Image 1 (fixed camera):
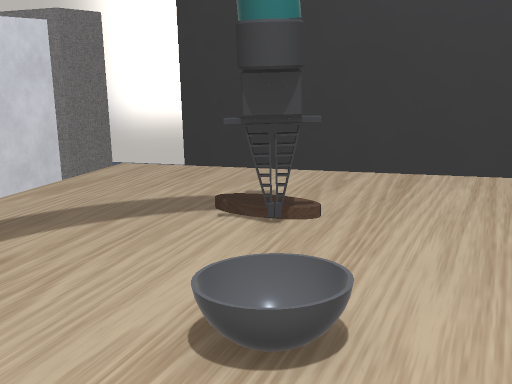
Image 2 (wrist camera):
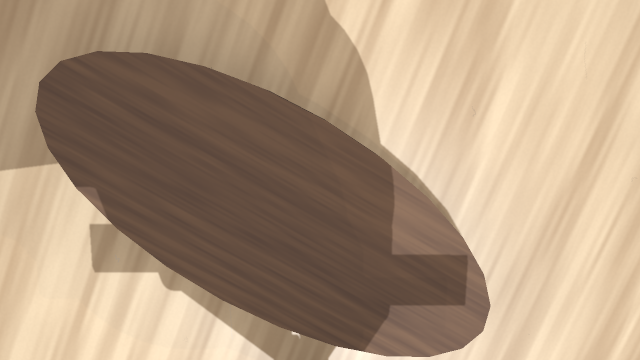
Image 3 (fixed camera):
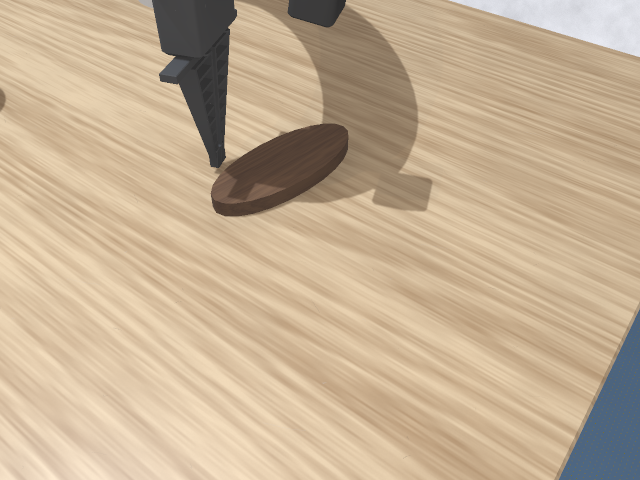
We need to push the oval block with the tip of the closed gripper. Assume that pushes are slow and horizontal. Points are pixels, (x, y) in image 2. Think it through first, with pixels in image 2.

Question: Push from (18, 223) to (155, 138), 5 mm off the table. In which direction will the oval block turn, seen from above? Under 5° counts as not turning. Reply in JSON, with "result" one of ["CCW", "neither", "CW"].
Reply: Center of mass: (274, 207)
Looking along the push, its line passes 33 mm left of the center of mass.
Pushing on the left turns it clockwise.
Answer: {"result": "CW"}
